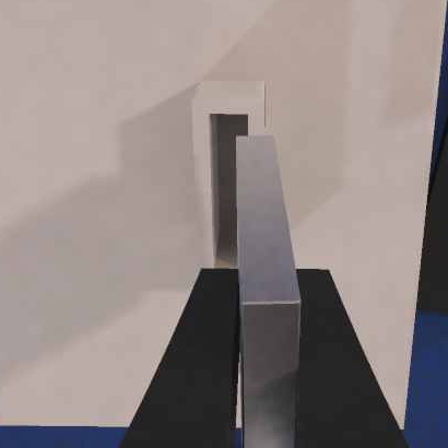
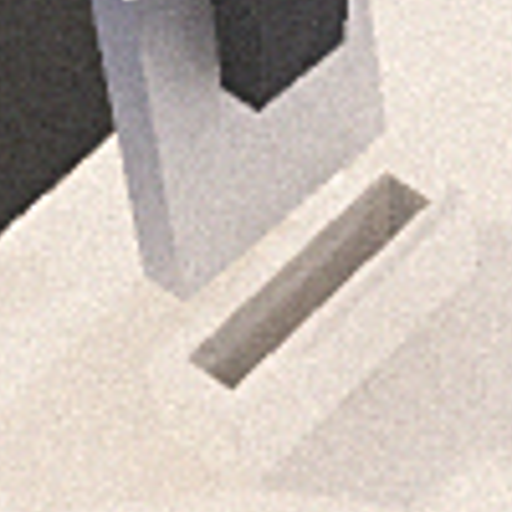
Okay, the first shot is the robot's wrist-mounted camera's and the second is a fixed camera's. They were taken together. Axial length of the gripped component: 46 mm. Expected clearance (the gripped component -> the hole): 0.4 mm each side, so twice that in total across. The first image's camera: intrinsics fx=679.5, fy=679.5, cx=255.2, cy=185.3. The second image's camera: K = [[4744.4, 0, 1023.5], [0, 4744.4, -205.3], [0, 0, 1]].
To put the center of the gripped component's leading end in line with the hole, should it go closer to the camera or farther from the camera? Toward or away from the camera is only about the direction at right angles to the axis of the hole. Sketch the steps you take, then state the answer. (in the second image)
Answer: The second image: leading end at (267,203), hole at (310,278)
The first image: leading end at (254,218), hole at (229,196)
Let g be the gap along the axis, d the offset away from the second image's camera, and s the offset to the right in the second image
s ≈ -2.9 mm
In the second image it looks 8.8 mm out along the axis: 0.6 g + 0.8 d = 8.8
In the first image it looks 4.8 mm across the axis (right is positive): 0.86 d - 0.51 s = 4.8
Solving: g = 9.5 mm, d = 3.9 mm
So: closer
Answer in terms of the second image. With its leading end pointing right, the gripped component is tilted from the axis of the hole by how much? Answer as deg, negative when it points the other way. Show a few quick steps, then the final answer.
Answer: Leading end at (267,203)
10 mm back along its center line: (257,140)
If it were straight, that would be at (256,146)
The difference has a component of 2.4 px right
At about 9.56 px/mm, that's 2.4 / 9.56 = 0.3 mm
Its back end leans asin(0.3 / 10) = 2° that way, so its leading end points left
So: -2
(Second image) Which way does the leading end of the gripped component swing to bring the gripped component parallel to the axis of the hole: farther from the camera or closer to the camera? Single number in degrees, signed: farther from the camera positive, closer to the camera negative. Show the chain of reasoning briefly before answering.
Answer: If it were straight, the gripped component would be seen about 38° from end-on
It's seen about 43° from end-on
Its back end leans 43 - 38 = 5° farther from the camera, so its leading end points closer to the camera
So: +5
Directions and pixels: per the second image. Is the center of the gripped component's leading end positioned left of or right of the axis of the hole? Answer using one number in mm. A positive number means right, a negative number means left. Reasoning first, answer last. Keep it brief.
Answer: Leading end at (267,203), hole at (310,278)
Gap along the axis ≈ 9.6 mm
Pushed straight in, it lands at (278,256)
Its miss has a component of 26.8 px left
Scale that way ≈ 9.31 px/mm
Offset = 26.8 / 9.31 = 2.9 mm
So: -2.9
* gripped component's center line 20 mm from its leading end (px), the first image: (259,284)
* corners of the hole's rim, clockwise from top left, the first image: (209,113), (247,113), (248,271), (213,271)
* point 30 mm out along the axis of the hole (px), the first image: (219,276)
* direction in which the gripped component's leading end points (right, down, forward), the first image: [-0.04, -0.44, 0.90]
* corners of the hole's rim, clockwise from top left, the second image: (184,358), (385,170), (431,200), (231,391)
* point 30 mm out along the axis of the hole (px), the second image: (277,108)
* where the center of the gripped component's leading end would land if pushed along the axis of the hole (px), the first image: (255,196)
